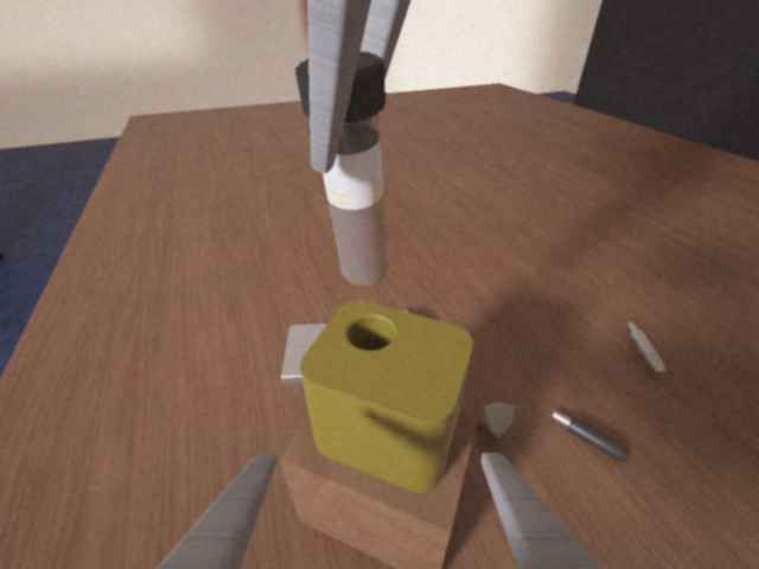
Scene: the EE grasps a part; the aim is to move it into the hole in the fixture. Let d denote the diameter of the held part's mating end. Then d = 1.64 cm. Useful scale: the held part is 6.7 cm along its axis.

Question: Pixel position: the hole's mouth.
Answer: [371, 331]

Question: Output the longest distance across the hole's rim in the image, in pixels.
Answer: 47 px

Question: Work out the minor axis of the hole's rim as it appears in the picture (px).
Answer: 33 px

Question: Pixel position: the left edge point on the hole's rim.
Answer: [347, 332]

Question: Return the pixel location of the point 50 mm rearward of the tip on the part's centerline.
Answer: [348, 137]

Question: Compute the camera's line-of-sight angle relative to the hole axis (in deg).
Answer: 45.3 deg

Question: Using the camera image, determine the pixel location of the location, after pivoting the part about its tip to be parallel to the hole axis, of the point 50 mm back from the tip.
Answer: [360, 124]

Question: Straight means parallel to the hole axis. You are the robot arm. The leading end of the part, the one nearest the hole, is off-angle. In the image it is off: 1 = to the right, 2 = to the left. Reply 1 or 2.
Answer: 1

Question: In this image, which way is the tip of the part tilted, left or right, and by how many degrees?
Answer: Right, 3.5 degrees

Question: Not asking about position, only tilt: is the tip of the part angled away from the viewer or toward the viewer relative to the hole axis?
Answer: away

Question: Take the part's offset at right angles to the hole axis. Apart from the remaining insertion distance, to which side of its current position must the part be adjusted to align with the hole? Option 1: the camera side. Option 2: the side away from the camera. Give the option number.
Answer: 1

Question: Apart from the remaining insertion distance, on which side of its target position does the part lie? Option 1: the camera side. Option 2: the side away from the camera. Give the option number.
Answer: 2
